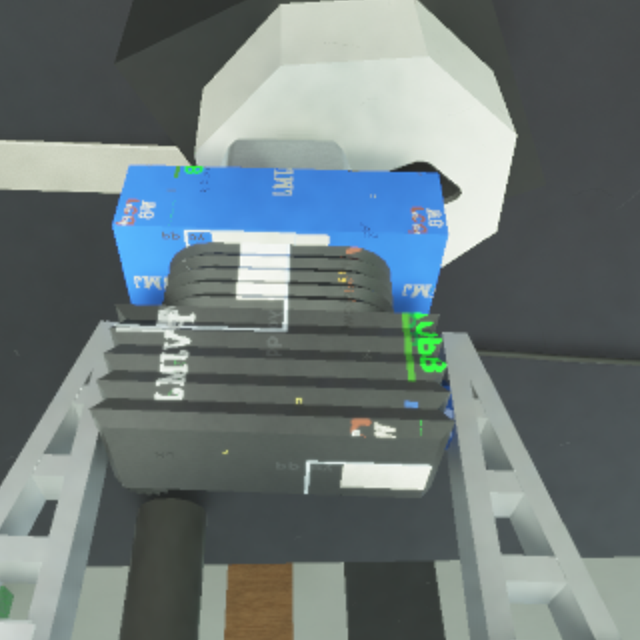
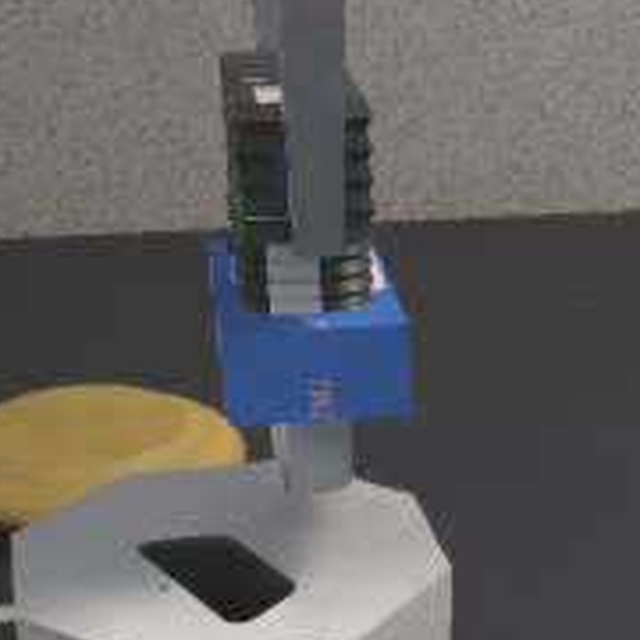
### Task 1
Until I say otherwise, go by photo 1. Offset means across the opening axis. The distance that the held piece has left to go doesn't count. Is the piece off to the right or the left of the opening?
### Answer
It's off to the left.
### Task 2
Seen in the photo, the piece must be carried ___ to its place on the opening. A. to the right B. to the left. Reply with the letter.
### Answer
A
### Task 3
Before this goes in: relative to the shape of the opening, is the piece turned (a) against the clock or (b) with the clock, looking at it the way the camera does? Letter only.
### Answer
b
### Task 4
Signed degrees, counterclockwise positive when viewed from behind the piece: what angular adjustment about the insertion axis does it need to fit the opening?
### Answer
+27
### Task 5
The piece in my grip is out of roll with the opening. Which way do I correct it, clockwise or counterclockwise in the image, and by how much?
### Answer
Counterclockwise, by 27°.
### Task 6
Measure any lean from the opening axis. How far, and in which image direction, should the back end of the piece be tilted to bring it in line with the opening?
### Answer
2° to the right
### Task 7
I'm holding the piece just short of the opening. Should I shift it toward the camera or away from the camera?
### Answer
I should shift it away from the camera.
